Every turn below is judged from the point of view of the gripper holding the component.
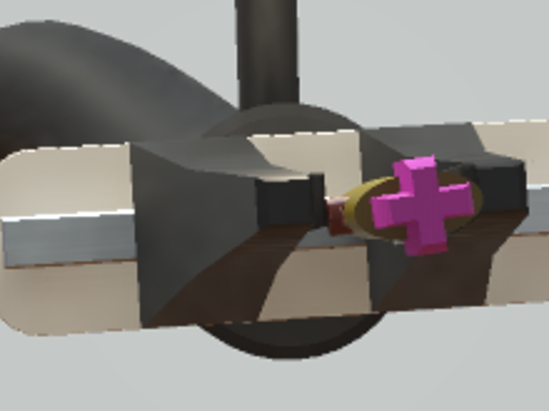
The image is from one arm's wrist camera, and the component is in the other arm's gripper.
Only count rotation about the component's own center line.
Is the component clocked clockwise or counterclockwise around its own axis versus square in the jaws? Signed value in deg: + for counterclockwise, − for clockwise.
-4.8

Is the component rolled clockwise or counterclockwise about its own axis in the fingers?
clockwise

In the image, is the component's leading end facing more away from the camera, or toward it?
toward
